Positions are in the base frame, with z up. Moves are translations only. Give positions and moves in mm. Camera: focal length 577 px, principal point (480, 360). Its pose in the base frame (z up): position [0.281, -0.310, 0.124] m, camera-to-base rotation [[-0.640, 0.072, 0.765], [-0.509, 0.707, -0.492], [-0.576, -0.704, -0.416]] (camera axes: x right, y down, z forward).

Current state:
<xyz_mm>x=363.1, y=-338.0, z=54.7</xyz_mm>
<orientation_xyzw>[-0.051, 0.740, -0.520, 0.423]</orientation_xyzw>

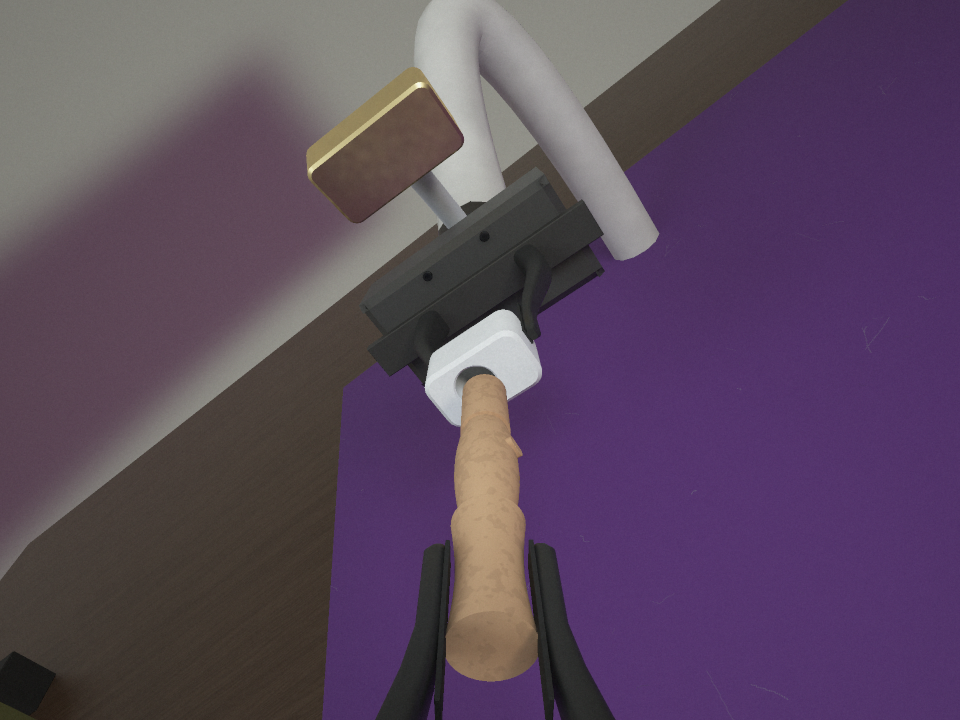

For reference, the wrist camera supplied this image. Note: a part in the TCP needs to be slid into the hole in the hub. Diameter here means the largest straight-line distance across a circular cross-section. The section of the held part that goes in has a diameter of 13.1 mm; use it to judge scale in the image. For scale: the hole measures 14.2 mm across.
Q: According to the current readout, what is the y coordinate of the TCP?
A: -338.0

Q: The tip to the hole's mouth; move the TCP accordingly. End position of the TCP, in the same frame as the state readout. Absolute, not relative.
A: x=380.0, y=-347.5, z=48.4
